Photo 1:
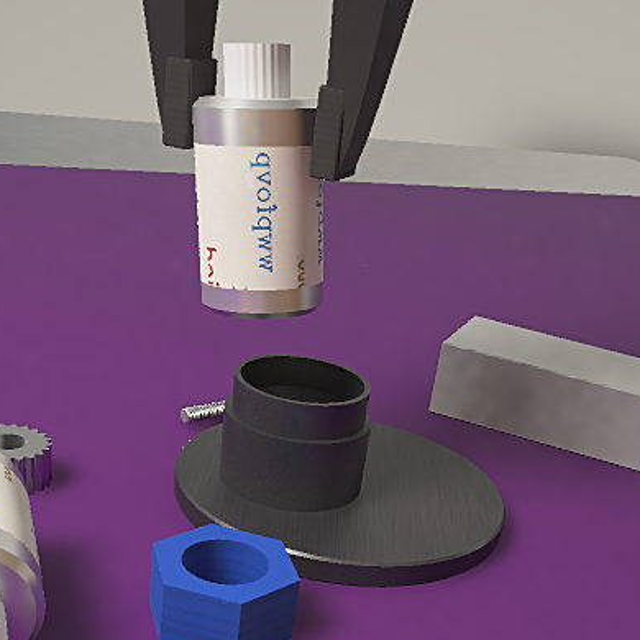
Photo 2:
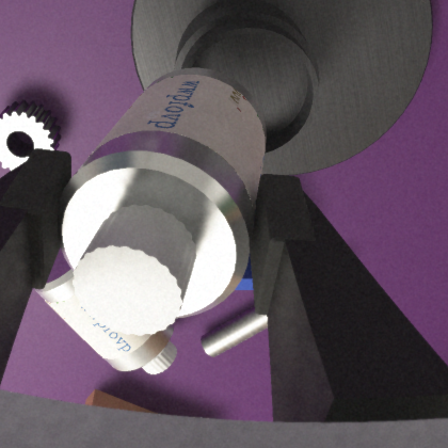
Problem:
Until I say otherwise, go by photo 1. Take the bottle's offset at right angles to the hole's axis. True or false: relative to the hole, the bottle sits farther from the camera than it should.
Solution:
True

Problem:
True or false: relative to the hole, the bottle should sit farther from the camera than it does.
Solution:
False

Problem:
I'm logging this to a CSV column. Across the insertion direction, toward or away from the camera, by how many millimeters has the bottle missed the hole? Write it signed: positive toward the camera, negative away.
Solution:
-1.5

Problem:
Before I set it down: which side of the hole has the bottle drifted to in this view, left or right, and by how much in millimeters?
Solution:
Left, 13.4 millimeters

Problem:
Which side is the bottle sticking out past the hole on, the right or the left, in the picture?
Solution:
left

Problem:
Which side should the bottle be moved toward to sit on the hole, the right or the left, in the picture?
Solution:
right

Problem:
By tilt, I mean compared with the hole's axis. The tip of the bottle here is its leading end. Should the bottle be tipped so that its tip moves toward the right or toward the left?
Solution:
Its tip should move toward the left.

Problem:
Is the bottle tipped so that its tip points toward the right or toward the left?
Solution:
Its tip points toward the right.

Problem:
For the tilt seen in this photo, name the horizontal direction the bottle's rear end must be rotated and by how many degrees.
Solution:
Right, 8°

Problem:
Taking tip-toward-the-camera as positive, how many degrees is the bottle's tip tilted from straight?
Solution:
5 degrees
